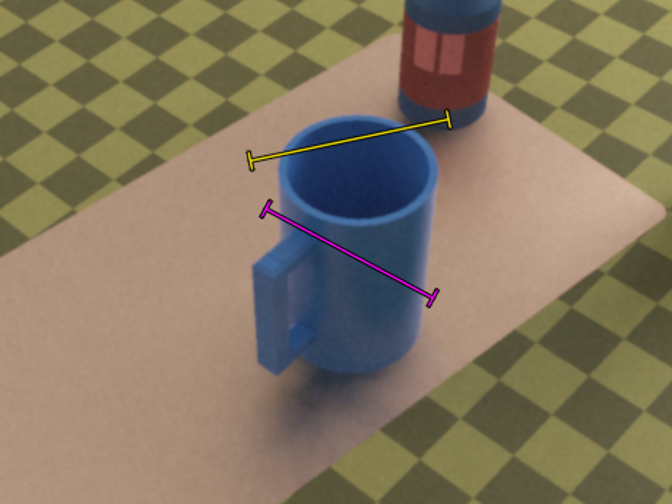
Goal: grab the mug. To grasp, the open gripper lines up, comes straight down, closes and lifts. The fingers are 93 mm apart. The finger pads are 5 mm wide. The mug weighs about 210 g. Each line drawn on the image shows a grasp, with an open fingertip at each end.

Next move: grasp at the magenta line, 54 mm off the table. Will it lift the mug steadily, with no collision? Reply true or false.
true
